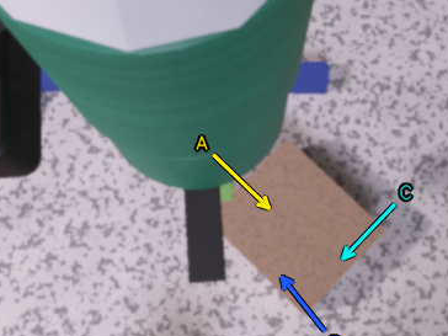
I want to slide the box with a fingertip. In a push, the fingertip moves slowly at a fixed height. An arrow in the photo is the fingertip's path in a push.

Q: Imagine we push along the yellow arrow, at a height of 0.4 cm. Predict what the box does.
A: It slides along with almost no turn.
